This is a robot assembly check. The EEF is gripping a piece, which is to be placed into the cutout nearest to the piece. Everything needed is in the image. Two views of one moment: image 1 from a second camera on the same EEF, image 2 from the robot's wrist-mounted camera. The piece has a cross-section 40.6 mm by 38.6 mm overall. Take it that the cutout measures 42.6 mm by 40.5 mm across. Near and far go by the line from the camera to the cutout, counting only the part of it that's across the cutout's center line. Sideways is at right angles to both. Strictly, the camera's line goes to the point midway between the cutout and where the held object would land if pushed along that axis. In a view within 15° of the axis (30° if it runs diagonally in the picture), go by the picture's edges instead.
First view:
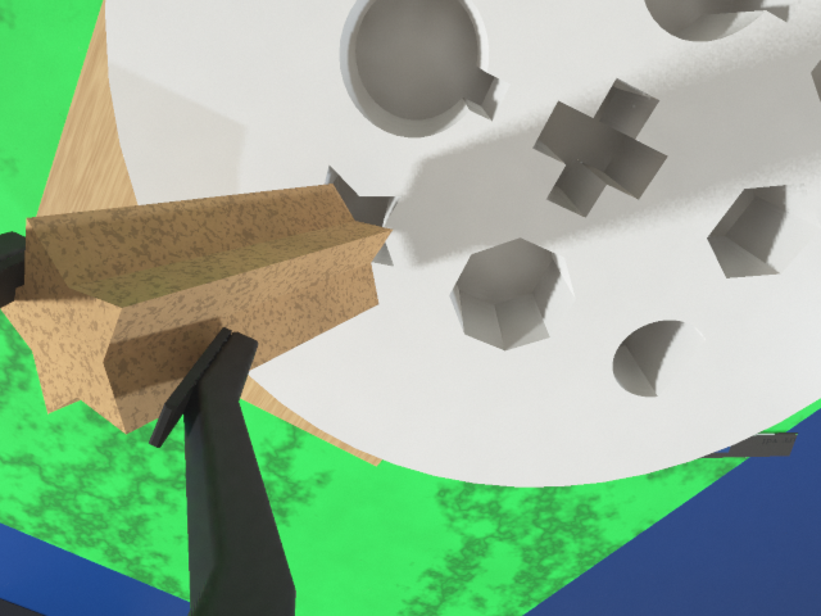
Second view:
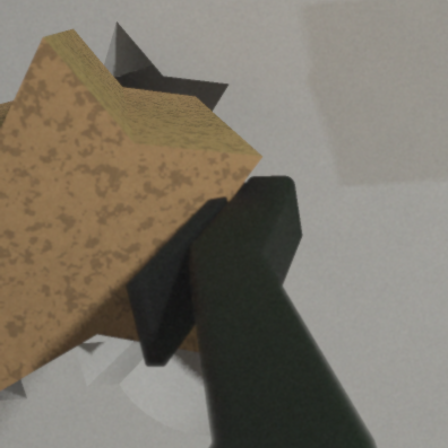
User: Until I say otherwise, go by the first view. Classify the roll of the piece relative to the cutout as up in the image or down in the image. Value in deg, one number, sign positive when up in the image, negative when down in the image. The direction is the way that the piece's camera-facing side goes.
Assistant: -4

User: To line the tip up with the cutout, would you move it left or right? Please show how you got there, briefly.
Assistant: Tip at [340, 251], cutout at [346, 227]
Gap along the axis ≈ 19.0 mm
Pushed straight in, it lands at [348, 231]
Its miss has a component of 3.2 px right
Scale that way ≈ 2.85 px/mm
Offset = 3.2 / 2.85 = 1.1 mm
Answer: Left

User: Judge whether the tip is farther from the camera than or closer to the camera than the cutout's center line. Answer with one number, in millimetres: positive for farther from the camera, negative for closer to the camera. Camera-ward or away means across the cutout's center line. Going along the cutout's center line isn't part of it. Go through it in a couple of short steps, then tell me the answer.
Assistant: The first view: tip at [340, 251], cutout at [346, 227]
The second view: tip at [92, 137], cutout at [142, 123]
Let g be the gap along the axis, d the offset away from the first view's camera, and s the offset to the right in the first view
s ≈ 1.1 mm
In the first view it looks 7.8 mm out along the axis: 0.35 g + 0.94 d - 0.01 s = 7.8
In the second view it looks 9.5 mm out along the axis: 0.47 g - 0.28 d + 0.84 s = 9.5
Solving: g = 19.0 mm, d = 1.2 mm
Answer: 1.2
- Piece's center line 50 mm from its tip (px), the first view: [222, 287]
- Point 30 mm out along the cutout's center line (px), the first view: [333, 259]
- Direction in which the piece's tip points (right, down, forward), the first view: [0.46, -0.28, 0.84]
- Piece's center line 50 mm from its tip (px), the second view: [86, 177]
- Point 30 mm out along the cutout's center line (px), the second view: [70, 155]
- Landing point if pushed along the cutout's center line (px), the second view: [135, 118]
